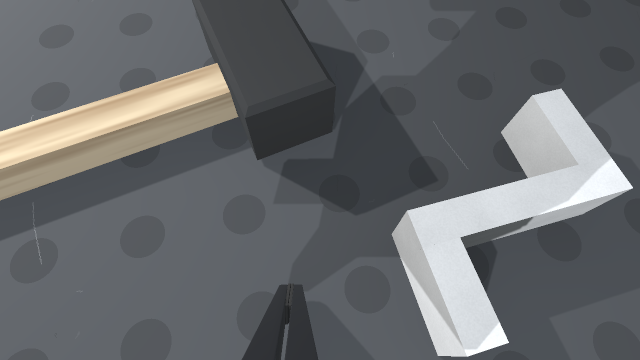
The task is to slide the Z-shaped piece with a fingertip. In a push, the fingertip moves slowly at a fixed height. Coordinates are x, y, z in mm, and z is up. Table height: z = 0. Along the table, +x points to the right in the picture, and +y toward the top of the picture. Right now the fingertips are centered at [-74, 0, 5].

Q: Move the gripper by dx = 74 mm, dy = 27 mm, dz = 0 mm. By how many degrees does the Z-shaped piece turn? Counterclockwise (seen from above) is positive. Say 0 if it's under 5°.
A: 0

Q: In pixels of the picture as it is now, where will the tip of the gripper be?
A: [446, 234]

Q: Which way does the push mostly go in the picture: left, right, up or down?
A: right
